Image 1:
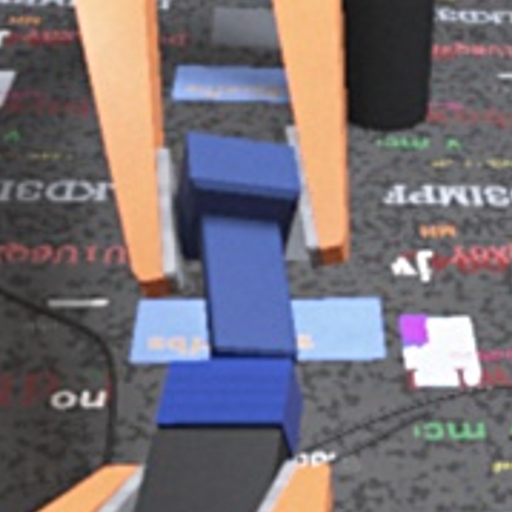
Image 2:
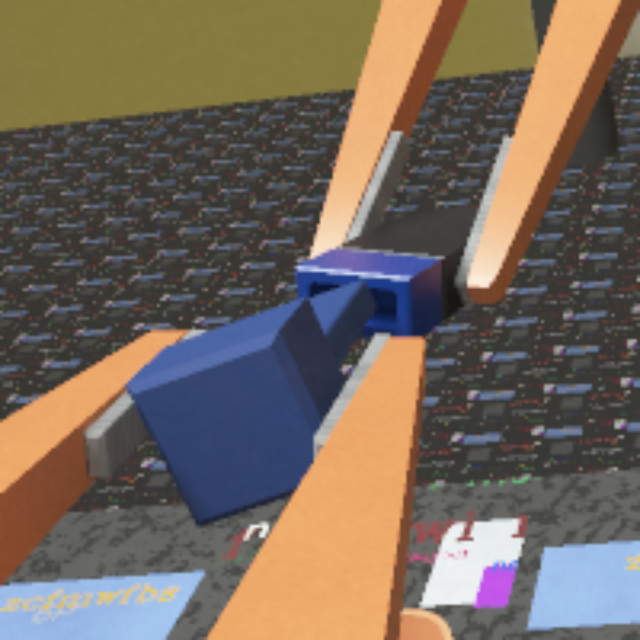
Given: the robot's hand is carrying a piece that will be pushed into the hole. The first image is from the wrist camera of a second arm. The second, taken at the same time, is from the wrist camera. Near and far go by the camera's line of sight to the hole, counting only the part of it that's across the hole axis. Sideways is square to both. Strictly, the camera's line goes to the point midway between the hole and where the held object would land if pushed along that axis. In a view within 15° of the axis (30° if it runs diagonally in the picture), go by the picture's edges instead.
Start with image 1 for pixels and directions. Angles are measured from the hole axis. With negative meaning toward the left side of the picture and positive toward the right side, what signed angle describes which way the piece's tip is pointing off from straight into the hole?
+12.7°

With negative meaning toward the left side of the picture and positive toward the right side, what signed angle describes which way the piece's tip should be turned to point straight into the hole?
-12.7°

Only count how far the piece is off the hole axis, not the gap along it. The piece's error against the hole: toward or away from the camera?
Toward

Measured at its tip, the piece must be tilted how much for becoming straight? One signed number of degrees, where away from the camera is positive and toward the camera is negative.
+6.1°

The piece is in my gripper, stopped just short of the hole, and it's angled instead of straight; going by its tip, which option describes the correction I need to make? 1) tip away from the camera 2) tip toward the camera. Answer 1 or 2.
1

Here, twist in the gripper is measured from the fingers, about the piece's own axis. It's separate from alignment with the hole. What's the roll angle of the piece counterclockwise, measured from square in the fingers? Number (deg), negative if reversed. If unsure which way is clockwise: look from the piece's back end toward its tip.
21.7

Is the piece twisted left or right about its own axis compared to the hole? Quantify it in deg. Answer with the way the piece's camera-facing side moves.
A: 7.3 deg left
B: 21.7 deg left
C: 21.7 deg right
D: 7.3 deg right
C

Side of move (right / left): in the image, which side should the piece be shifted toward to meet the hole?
Left

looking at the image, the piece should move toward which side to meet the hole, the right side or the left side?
the left side
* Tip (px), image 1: (255, 361)
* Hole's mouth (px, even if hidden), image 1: (239, 378)
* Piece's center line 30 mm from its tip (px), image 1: (237, 217)
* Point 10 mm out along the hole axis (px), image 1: (250, 322)
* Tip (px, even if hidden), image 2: (330, 307)
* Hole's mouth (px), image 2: (352, 305)
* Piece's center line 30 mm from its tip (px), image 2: (263, 396)
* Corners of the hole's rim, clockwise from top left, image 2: (307, 281), (397, 290), (397, 330), (309, 320)
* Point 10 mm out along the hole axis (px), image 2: (315, 327)
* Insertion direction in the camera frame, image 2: [0.23, -0.23, 0.95]
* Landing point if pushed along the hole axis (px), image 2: (339, 302)
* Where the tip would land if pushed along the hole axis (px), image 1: (252, 376)

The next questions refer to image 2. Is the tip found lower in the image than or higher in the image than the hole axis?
Higher

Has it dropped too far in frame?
No
